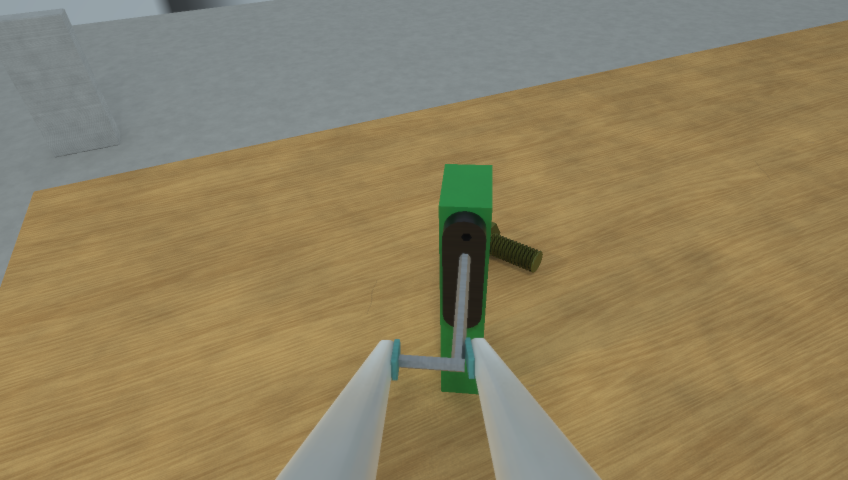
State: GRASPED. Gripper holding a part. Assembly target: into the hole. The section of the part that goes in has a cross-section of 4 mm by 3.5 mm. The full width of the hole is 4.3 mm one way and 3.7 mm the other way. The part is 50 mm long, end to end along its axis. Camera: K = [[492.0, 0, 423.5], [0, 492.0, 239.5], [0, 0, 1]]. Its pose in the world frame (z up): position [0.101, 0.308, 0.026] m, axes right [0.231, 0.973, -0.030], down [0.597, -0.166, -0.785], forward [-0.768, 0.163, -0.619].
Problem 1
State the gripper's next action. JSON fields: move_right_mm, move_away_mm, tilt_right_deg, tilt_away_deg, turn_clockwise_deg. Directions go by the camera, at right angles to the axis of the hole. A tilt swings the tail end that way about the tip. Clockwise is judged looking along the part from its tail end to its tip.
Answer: {"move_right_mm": 0.0, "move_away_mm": 0.0, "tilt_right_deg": 0, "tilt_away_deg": 0, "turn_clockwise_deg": 0}

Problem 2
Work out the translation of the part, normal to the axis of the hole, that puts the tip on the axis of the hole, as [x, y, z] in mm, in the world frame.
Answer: [0.0, 0.0, 0.0]

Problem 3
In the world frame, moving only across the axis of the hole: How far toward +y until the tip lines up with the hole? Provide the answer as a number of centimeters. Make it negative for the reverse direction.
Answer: 0.00

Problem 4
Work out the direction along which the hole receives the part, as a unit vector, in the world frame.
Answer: [-0.94, 0.33, 0.00]

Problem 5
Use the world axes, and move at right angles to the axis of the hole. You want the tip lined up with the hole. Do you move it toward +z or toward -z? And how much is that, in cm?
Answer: 0.00 cm

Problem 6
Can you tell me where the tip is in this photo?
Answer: [465, 257]

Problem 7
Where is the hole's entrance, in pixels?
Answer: [466, 237]

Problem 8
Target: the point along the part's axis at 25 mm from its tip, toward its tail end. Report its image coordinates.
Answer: [461, 306]

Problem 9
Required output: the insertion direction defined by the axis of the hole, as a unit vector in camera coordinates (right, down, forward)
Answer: [0.11, -0.62, 0.78]

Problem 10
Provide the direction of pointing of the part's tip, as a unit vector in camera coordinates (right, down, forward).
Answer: [0.11, -0.61, 0.78]

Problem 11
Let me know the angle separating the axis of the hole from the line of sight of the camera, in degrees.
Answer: 38

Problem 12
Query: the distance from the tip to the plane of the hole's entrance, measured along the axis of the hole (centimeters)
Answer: 1.18

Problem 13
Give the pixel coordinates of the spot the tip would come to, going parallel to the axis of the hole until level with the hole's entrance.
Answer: [466, 237]

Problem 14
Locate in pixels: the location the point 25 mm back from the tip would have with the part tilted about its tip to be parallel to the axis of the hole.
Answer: [461, 306]
